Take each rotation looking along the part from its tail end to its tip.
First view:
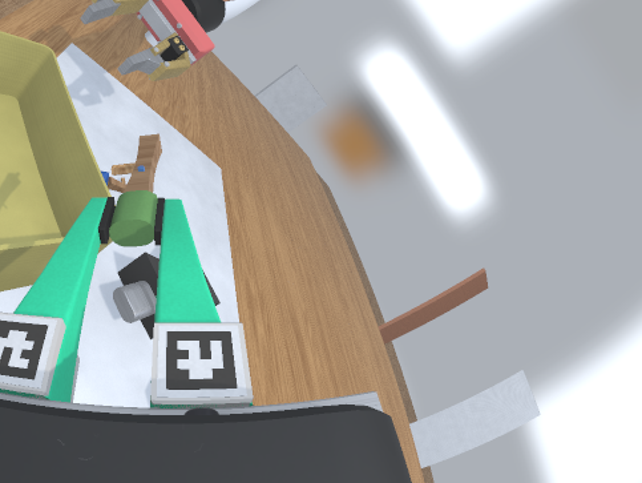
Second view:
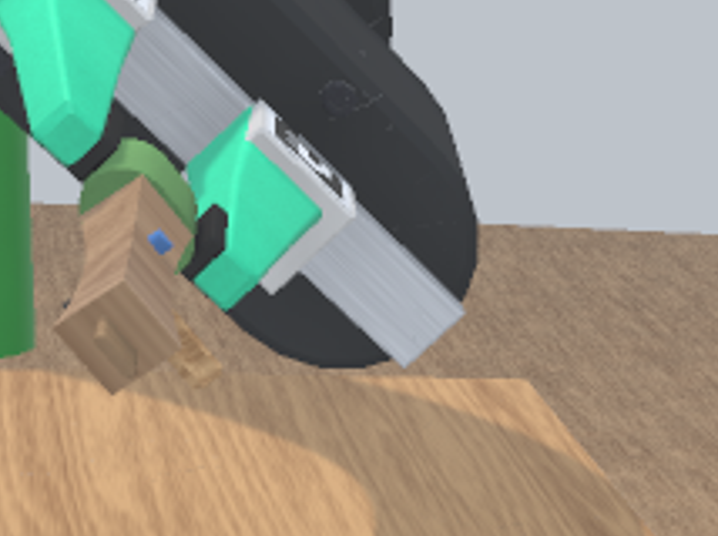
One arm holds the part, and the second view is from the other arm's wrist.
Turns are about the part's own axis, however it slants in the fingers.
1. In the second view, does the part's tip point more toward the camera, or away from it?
Toward
